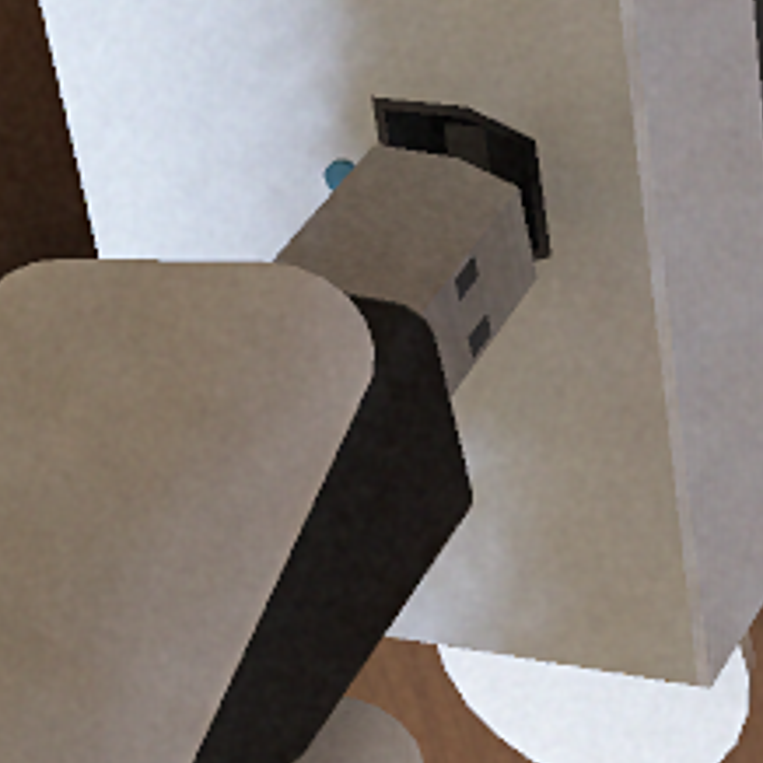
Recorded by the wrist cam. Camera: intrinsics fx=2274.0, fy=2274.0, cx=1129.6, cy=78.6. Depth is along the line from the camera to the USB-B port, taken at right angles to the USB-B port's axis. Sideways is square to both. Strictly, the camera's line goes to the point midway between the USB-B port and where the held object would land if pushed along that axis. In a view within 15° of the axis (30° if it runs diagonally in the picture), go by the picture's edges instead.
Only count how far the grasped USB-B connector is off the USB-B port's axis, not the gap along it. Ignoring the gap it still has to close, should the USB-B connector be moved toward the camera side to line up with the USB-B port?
No

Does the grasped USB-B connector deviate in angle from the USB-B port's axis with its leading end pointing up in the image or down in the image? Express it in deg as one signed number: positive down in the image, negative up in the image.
-7

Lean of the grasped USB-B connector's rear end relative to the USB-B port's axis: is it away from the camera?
yes

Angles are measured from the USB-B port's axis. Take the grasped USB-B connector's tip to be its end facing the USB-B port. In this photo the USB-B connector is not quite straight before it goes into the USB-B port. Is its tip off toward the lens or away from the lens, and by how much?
Toward the lens, 8°

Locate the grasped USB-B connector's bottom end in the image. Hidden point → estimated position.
(461, 218)

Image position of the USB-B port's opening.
(464, 189)

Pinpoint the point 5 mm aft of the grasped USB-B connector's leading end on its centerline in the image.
(409, 284)

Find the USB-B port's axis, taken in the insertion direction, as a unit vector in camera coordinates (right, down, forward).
[0.24, -0.41, 0.88]

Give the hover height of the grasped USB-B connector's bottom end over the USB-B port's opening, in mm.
3

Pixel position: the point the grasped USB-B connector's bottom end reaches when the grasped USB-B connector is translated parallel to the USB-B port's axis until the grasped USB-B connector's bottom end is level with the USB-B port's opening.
(495, 187)
